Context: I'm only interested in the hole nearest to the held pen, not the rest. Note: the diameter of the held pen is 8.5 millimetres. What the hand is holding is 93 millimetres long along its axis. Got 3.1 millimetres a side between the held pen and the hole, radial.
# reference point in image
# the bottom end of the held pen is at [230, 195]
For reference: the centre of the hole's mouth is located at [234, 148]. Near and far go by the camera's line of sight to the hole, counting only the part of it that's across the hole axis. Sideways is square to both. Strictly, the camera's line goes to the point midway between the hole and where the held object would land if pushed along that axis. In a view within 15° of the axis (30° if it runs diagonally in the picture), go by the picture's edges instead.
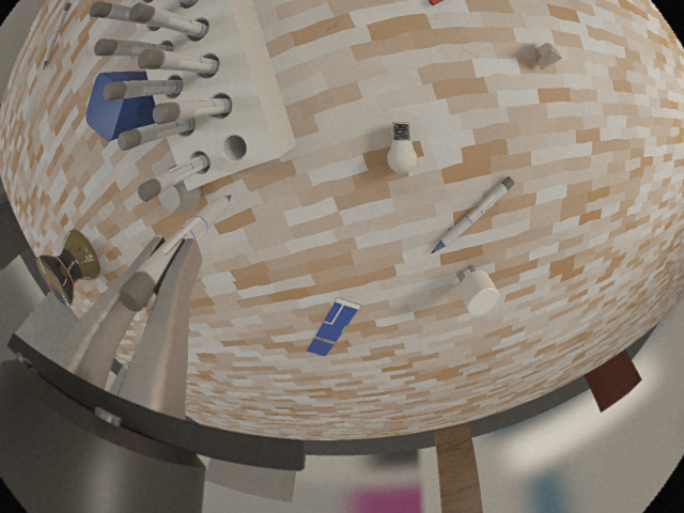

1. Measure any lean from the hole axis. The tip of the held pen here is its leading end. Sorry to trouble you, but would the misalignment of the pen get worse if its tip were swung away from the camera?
Yes

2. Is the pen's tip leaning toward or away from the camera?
It's leaning away from the camera.

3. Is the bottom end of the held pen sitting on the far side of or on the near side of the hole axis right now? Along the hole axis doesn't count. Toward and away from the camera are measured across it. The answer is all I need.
far side

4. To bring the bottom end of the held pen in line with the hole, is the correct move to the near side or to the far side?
near side

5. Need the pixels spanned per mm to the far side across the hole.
1.6

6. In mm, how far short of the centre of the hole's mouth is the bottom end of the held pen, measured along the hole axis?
7 mm

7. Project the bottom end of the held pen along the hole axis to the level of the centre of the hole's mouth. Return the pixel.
[236, 191]

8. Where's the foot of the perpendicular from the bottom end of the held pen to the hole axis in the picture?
[228, 150]
